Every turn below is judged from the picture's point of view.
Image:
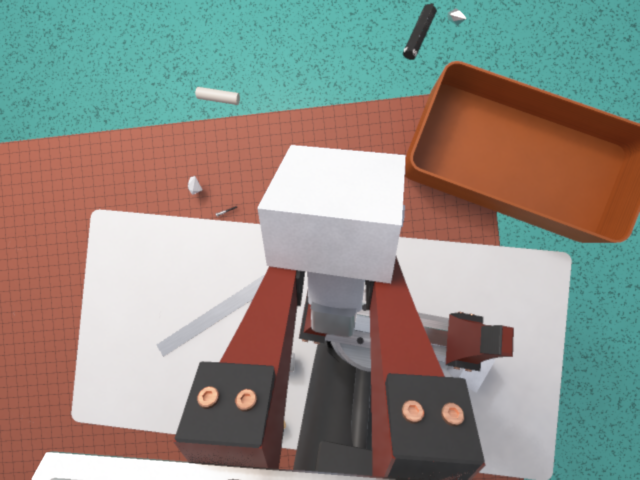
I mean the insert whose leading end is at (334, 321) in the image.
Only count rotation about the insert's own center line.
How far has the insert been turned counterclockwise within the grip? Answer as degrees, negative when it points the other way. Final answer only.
-8

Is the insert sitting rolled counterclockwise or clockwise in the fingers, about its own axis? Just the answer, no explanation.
Clockwise
